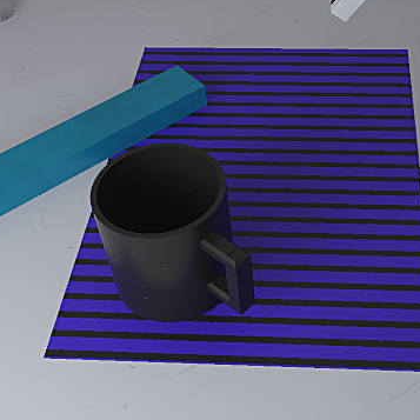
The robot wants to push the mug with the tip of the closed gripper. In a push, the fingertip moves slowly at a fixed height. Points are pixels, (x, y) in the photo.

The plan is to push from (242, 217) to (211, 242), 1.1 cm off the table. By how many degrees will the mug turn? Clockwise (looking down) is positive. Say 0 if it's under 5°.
0
